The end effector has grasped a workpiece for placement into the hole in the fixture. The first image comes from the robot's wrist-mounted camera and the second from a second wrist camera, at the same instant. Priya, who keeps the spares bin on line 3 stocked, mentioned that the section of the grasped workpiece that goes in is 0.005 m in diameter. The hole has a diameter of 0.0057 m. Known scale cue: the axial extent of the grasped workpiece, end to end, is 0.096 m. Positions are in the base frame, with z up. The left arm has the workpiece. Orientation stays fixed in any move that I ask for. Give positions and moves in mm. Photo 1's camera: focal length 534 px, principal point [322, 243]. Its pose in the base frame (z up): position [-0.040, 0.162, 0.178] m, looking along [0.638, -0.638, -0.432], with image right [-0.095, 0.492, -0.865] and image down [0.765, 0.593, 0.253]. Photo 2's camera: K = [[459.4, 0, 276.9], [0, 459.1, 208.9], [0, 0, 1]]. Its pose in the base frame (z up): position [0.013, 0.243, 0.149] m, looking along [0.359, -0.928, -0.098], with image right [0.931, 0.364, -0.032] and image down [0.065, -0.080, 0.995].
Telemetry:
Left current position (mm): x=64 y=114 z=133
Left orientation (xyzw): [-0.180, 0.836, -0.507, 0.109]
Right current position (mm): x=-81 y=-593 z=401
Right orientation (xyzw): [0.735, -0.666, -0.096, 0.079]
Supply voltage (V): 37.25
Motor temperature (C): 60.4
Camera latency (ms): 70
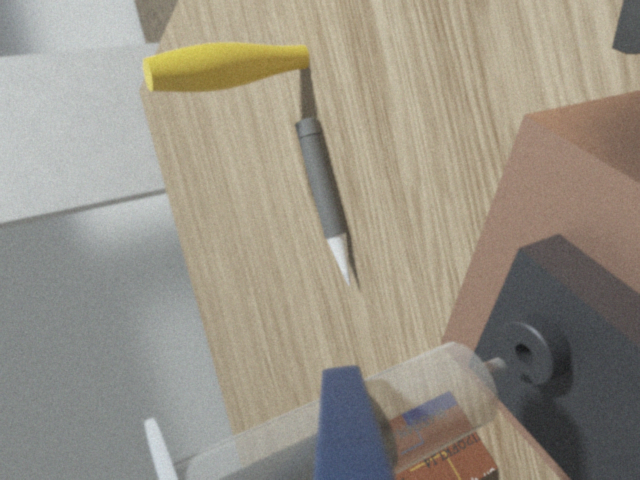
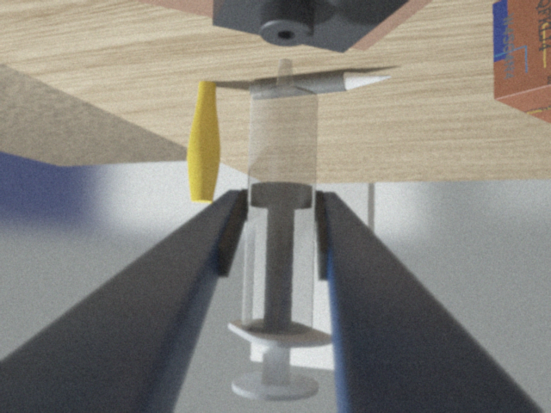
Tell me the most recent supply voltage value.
37.25 V
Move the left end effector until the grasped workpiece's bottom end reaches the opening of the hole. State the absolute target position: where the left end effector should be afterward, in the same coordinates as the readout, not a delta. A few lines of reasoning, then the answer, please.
Now at x=64 y=114 z=133
Move by x=0 y=0 z=-8
x: 64 + 0 = 64
y: 114 + 0 = 114
z: 133 - 8 = 125
=> x=64 y=114 z=125
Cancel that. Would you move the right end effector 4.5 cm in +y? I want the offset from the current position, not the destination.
x=0 y=45 z=0
